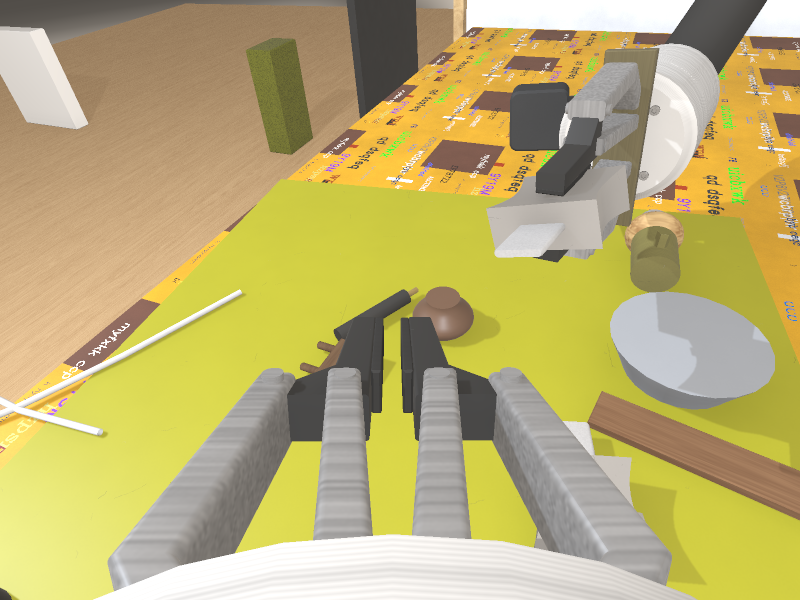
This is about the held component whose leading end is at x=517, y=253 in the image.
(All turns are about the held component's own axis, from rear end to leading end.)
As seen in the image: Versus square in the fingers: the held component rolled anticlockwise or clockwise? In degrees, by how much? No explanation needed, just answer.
13 deg anticlockwise

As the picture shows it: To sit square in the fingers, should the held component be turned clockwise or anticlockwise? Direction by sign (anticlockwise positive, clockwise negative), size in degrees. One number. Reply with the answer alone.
-13

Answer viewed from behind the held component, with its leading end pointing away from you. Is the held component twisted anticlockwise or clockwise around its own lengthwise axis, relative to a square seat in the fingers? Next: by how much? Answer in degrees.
13 deg clockwise
